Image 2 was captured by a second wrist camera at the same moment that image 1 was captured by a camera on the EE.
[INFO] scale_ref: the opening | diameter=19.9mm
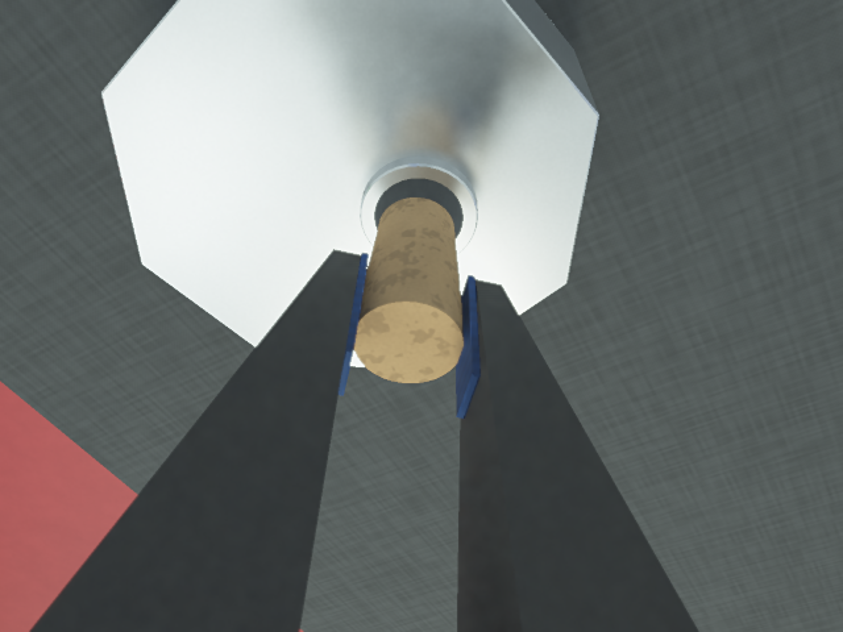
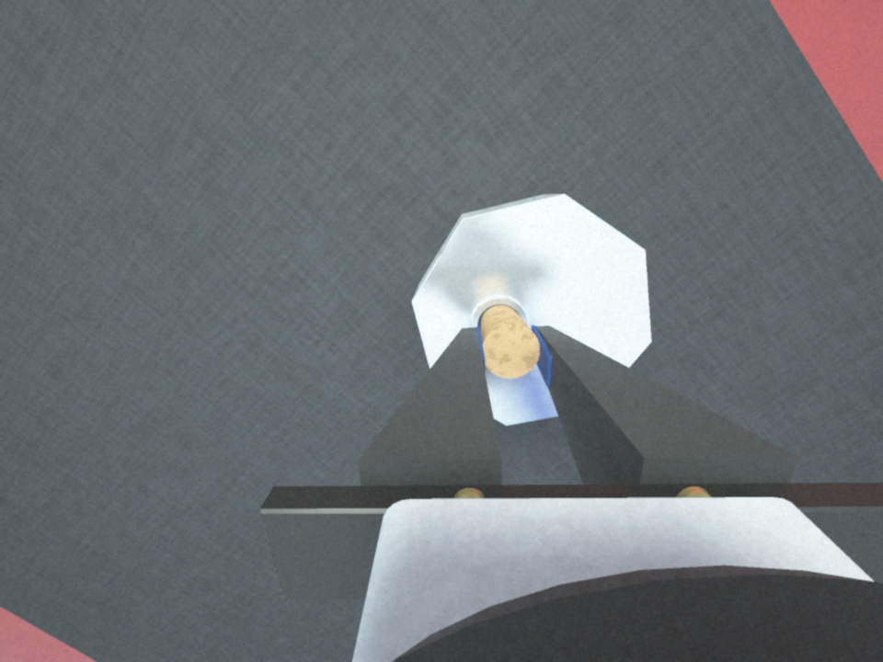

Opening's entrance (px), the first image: [418, 218]
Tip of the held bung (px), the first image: [416, 230]
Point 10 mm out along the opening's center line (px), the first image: [417, 242]
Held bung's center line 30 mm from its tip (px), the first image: [409, 318]
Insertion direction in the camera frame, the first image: [0.03, -0.62, 0.79]
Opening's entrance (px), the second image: [499, 325]
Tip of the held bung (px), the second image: [500, 323]
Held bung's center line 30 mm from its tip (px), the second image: [508, 345]
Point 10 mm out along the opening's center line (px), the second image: [501, 333]
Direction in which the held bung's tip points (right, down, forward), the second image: [0.04, -0.28, 0.96]
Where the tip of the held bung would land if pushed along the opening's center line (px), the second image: [499, 322]
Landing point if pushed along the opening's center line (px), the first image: [416, 224]

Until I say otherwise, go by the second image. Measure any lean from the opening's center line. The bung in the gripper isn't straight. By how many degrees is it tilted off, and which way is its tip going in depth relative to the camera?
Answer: 3°, tip away from the camera

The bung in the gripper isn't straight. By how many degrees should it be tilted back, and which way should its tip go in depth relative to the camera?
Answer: 3°, tip toward the camera

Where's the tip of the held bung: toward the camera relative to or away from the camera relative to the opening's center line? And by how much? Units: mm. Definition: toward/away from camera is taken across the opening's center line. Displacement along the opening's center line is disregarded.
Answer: Toward, 1.6 mm

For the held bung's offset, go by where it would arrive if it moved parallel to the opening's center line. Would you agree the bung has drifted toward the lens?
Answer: Yes

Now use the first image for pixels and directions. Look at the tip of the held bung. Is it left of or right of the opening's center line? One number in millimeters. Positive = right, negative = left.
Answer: -0.3
